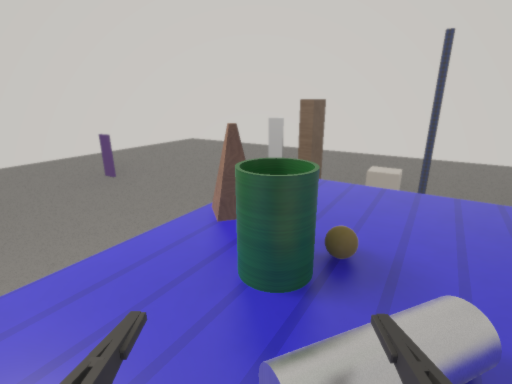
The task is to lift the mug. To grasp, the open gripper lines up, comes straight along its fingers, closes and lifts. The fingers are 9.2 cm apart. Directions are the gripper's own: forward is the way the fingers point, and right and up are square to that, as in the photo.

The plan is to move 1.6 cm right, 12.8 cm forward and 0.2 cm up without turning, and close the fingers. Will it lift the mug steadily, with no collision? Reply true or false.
true
